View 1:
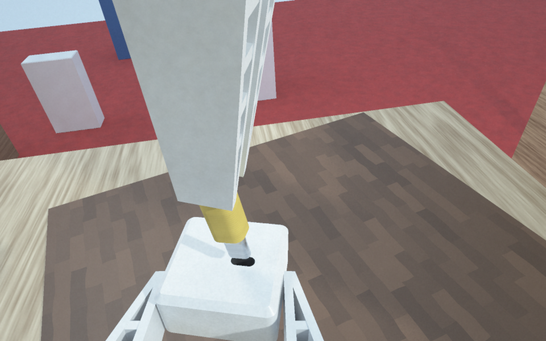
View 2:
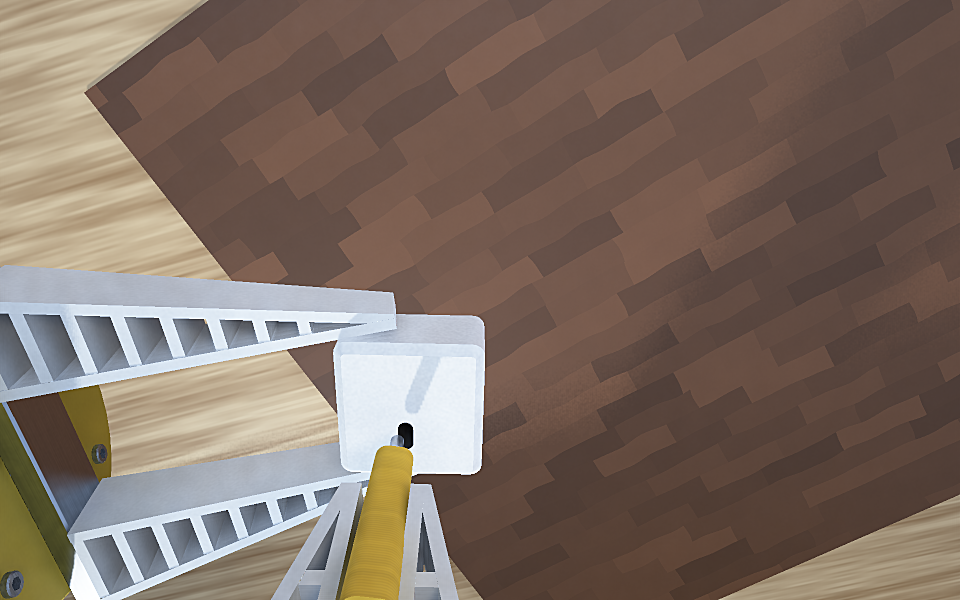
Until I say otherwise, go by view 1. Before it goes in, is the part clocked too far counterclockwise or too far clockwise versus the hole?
clockwise
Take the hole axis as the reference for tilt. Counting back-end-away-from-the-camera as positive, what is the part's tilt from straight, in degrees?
6 degrees
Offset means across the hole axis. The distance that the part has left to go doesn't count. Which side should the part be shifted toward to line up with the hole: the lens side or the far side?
the far side
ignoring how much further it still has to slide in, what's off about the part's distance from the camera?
it's too close
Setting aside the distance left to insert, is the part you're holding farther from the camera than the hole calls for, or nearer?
Nearer
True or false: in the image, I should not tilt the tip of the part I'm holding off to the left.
False
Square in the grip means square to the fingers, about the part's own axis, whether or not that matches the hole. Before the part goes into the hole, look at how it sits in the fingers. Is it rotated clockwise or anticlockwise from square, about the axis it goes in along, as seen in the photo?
It's rotated clockwise from square.
